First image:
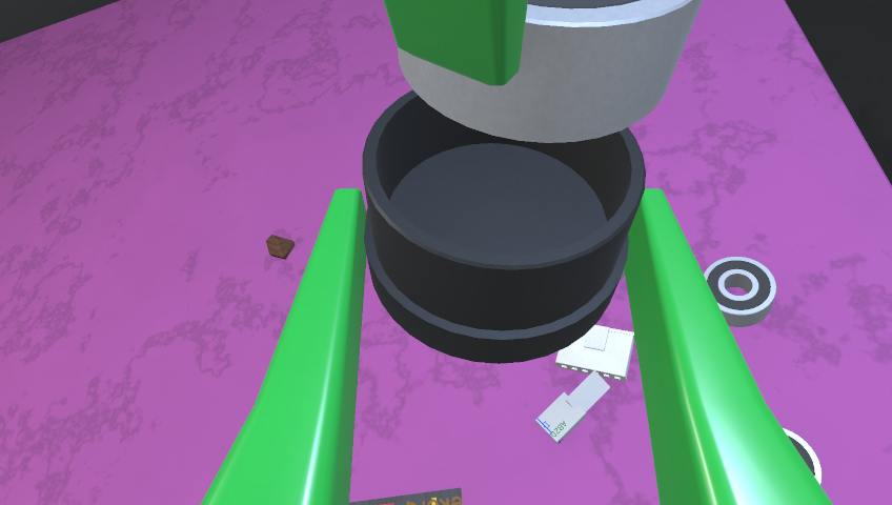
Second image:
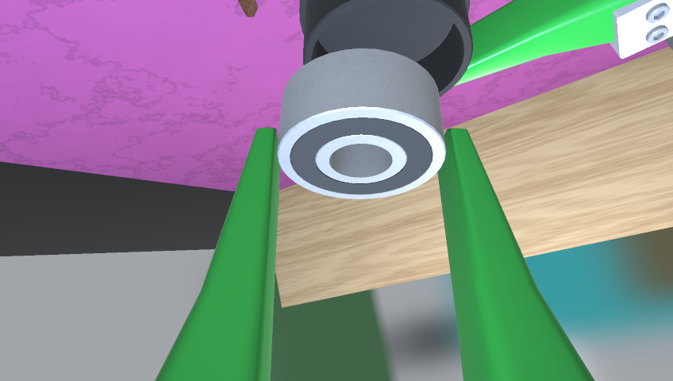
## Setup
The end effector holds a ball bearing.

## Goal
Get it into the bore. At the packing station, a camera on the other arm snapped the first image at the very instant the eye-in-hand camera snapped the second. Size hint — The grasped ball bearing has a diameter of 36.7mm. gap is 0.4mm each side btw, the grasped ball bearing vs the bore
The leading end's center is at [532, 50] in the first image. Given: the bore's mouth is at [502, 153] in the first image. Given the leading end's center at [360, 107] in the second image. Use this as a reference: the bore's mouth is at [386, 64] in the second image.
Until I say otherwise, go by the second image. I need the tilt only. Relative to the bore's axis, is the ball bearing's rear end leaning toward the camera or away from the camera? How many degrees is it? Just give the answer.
toward, 1°
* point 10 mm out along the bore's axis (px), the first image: [508, 98]
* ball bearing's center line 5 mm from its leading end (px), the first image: [538, 16]
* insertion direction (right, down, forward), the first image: [0.00, 0.60, 0.80]
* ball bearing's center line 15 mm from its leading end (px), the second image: [360, 161]
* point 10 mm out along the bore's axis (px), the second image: [388, 95]
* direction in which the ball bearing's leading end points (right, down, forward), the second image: [0.01, -0.88, 0.48]
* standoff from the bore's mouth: 13 mm
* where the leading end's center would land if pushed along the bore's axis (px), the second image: [358, 65]
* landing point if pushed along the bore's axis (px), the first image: [522, 125]
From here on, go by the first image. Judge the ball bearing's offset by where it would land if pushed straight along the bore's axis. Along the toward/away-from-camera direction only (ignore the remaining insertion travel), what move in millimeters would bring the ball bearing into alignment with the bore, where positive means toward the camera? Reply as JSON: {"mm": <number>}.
{"mm": 7}
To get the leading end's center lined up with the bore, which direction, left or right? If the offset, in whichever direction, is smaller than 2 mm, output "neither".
left
